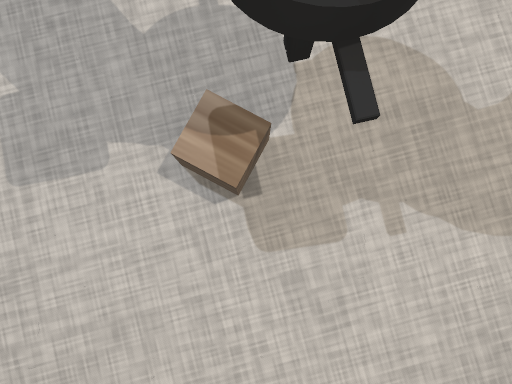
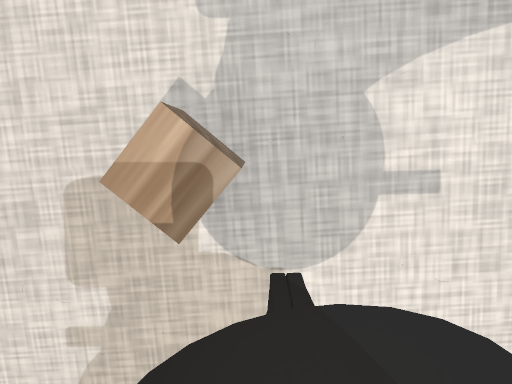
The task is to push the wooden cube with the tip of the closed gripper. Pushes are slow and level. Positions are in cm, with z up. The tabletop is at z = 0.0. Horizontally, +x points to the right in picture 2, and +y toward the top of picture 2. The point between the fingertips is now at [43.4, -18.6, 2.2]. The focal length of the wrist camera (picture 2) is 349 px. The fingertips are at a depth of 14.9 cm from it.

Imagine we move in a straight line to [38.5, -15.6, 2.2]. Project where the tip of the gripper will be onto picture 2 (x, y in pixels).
[169, 218]

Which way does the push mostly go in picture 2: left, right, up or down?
left

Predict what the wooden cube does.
It slides, and turns clockwise by about 30° (seen from above).

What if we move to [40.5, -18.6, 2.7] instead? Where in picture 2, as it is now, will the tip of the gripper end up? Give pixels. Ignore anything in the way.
[215, 290]
